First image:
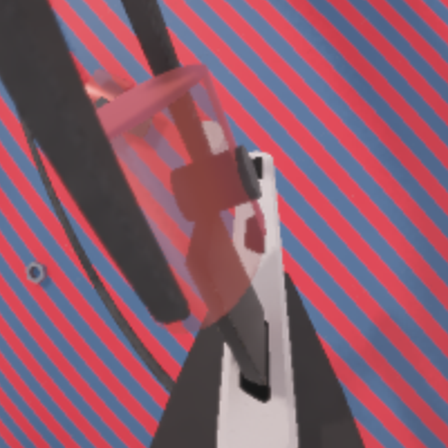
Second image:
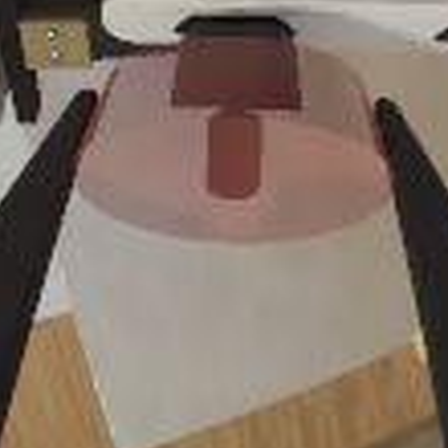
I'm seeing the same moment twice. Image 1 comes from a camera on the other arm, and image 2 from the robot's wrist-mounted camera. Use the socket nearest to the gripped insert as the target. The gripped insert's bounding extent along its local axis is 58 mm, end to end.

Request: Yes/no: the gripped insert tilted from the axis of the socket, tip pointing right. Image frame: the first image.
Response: yes

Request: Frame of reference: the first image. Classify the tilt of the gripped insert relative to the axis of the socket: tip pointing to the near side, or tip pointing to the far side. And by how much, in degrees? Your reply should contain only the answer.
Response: 0°

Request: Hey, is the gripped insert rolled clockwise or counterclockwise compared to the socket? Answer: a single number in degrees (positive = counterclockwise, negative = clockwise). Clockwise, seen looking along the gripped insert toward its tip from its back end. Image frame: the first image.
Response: 0

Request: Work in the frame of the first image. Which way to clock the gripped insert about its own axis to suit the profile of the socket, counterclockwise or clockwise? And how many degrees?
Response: 0°
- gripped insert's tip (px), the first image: (256, 348)
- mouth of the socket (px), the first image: (254, 357)
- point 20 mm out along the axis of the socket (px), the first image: (254, 282)
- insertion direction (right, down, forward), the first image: [0.00, 0.93, 0.37]
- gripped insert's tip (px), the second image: (238, 33)
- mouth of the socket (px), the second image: (235, 26)
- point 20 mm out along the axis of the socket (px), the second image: (232, 94)
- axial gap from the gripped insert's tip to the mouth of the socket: 1.9 mm
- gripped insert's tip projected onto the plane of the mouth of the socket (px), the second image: (238, 27)
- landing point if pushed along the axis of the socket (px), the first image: (256, 355)
